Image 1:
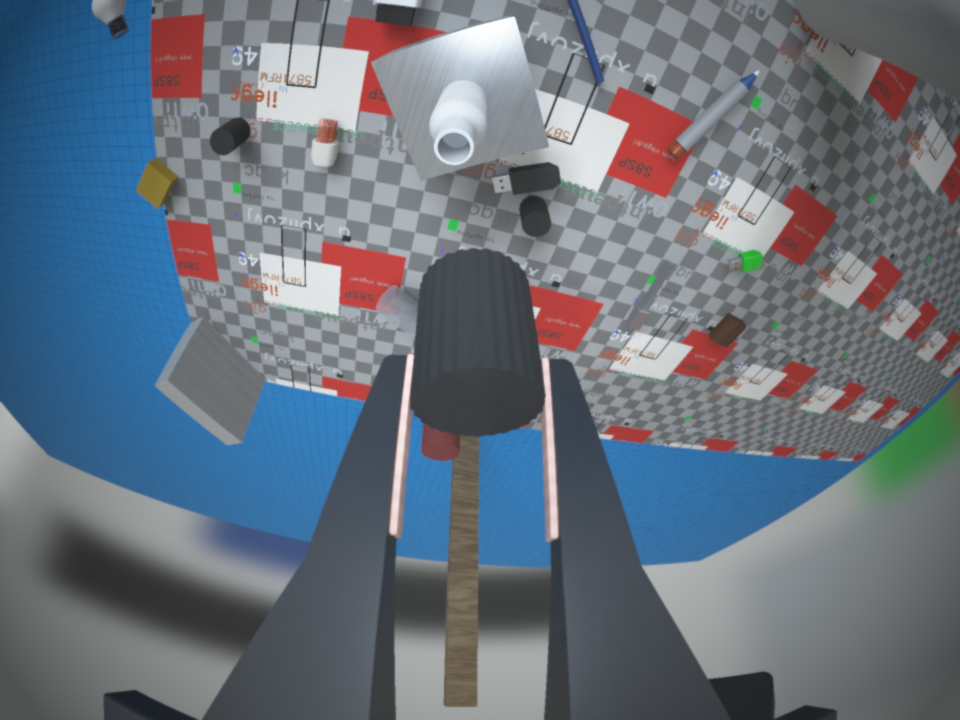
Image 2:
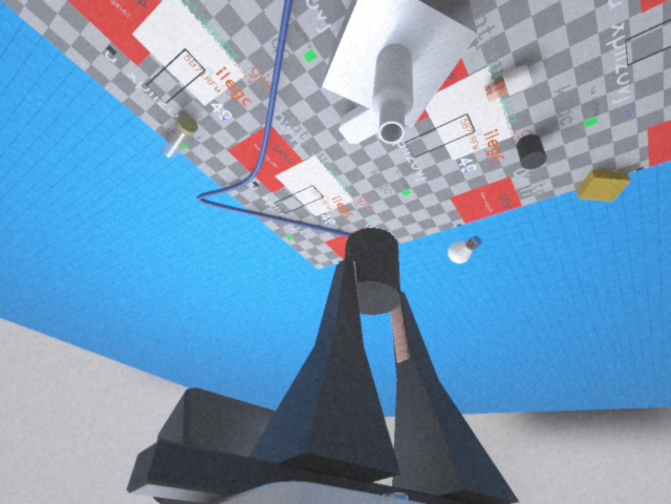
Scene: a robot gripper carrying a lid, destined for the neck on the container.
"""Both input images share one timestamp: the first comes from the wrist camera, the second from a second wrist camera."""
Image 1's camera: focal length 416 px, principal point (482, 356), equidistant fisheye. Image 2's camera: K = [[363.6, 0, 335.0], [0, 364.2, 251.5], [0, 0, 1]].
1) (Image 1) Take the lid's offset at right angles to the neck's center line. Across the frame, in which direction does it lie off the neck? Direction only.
right
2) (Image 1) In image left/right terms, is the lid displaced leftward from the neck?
No
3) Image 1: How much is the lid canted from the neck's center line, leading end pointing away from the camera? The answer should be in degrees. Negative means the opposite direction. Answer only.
-5
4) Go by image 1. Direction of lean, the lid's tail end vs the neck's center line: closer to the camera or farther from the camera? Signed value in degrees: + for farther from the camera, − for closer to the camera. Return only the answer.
5
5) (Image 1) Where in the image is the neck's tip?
(453, 147)
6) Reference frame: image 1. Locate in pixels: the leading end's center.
(474, 290)
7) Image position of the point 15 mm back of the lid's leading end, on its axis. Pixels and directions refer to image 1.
(476, 354)
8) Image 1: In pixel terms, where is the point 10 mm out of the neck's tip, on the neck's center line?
(452, 157)
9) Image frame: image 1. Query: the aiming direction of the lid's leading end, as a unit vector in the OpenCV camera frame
[-0.03, -0.80, 0.60]
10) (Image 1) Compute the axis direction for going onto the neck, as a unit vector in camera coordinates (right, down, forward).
[0.00, -0.74, 0.67]
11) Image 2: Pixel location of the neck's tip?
(391, 132)
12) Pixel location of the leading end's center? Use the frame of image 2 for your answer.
(371, 246)
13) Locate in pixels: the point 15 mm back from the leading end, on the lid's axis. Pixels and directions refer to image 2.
(371, 276)
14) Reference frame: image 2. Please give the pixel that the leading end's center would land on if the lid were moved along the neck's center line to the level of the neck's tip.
(380, 122)
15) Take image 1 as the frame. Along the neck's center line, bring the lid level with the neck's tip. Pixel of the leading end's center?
(478, 147)
